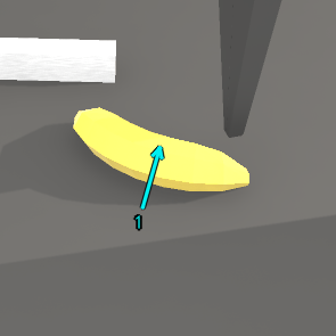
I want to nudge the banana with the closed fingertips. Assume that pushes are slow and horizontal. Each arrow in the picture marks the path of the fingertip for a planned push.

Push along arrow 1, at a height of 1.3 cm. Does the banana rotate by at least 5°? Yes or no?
Yes
